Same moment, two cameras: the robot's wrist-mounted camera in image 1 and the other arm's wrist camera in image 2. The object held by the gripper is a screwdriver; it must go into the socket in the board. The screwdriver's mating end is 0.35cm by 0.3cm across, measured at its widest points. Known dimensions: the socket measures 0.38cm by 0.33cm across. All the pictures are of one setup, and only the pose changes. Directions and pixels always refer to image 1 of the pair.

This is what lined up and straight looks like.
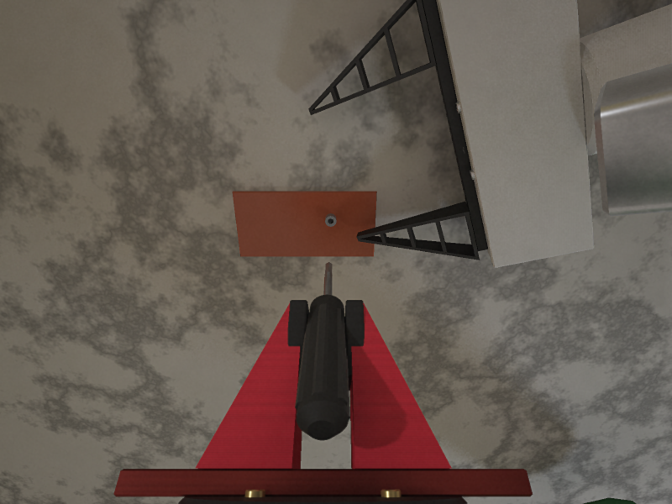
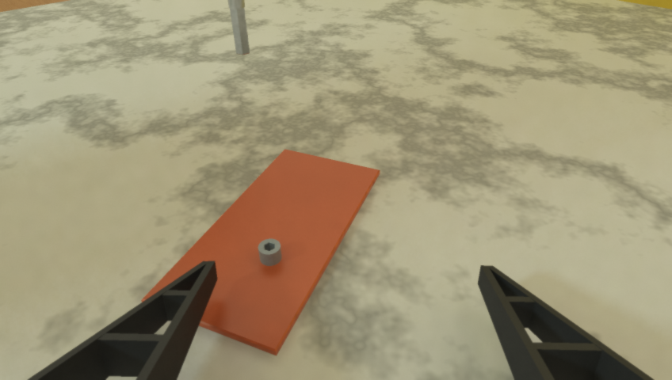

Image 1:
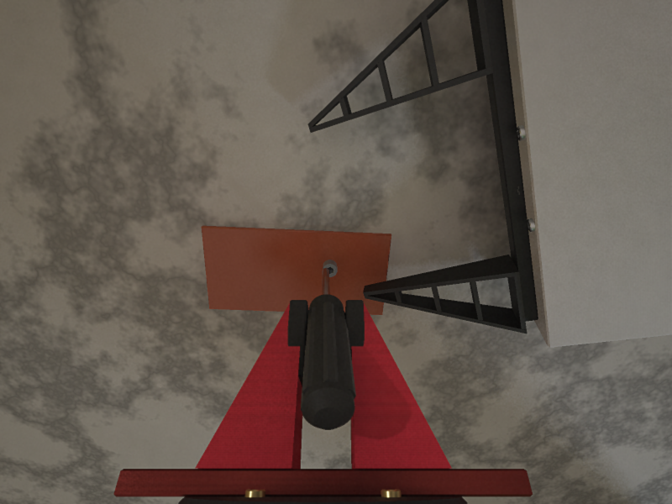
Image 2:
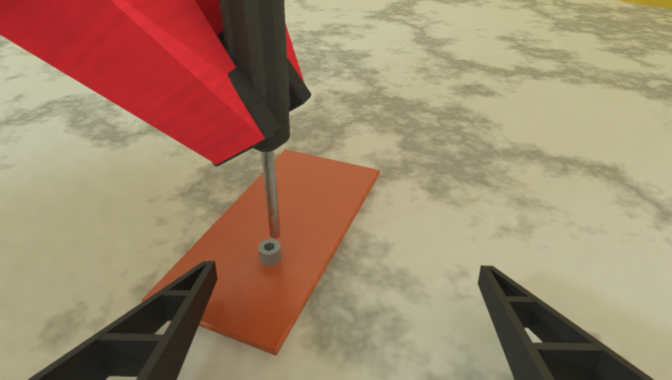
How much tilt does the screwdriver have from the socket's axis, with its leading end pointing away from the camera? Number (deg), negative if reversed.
2
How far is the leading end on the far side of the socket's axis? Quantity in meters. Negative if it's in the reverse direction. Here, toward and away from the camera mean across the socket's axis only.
-0.0014
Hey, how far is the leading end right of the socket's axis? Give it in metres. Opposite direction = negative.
-0.0021
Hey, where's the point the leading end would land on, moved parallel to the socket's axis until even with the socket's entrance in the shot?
(325, 267)

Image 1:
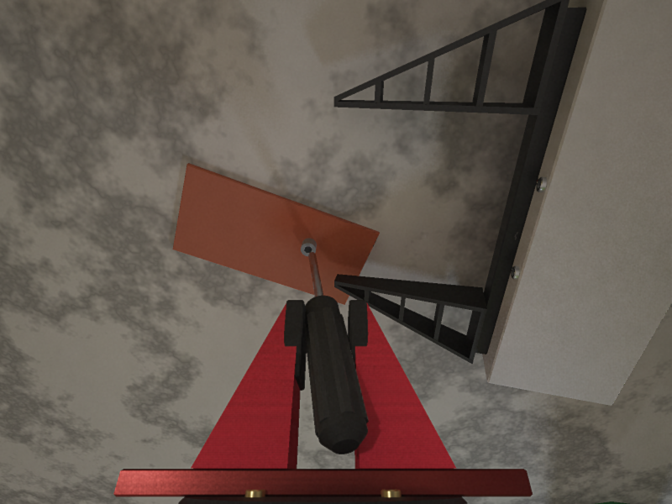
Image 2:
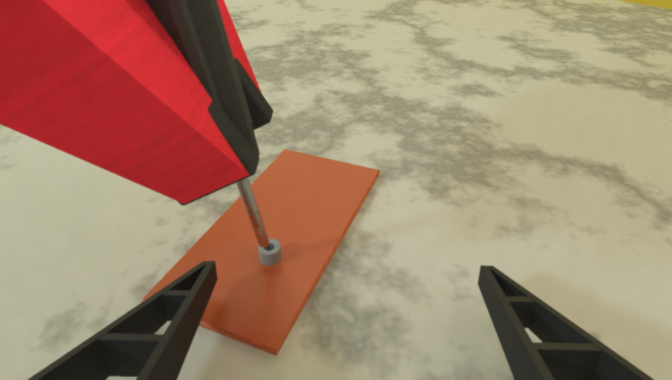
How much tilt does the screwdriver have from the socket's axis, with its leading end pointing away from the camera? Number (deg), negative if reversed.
-2
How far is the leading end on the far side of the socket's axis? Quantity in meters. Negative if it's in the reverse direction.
0.0004
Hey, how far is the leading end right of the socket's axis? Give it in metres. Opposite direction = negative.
0.0021
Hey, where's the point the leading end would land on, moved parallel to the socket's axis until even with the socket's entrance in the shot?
(312, 251)

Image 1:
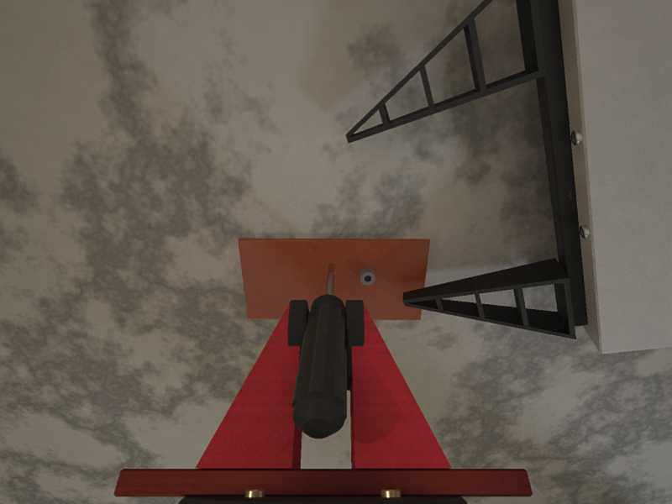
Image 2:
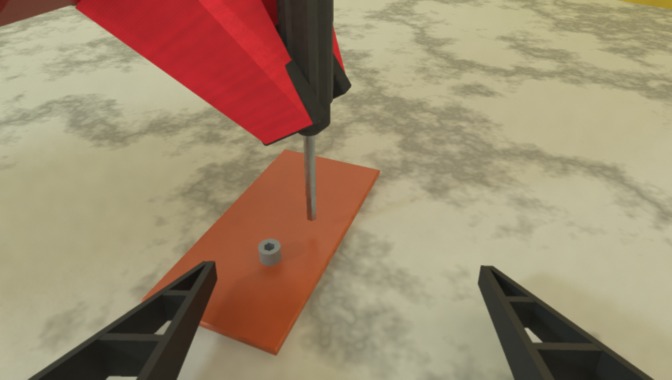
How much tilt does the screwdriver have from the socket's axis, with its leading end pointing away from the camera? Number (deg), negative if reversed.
0
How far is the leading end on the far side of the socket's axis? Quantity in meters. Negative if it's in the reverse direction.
-0.0080
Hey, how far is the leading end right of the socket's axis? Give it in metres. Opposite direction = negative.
-0.0167
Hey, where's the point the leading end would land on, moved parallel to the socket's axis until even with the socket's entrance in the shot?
(331, 265)

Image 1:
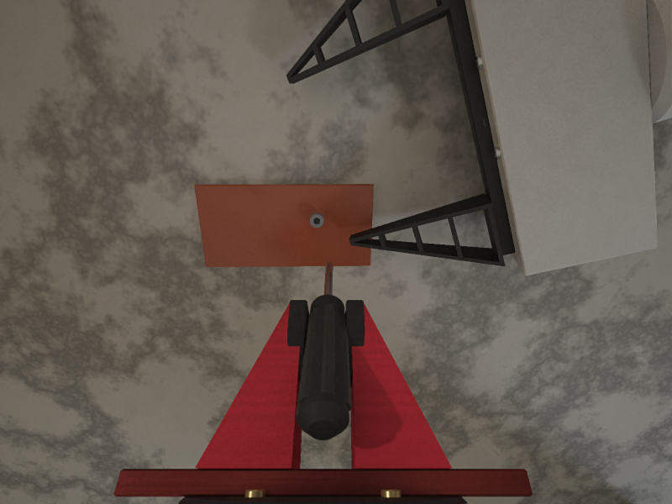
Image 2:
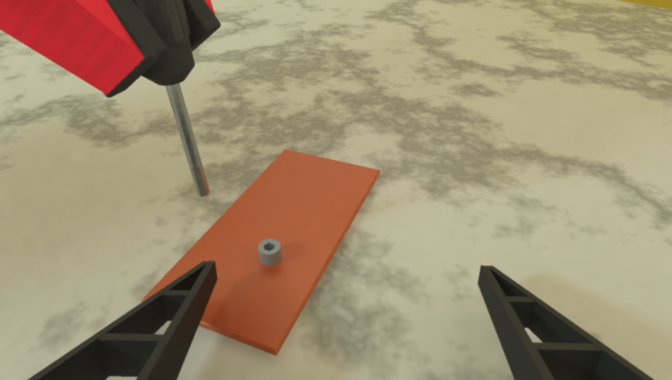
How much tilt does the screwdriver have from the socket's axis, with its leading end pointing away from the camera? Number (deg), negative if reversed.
-4
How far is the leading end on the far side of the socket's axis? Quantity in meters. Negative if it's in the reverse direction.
0.0151
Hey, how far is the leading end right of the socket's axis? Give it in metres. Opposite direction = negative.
0.0074
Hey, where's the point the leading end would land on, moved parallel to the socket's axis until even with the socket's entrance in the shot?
(329, 249)
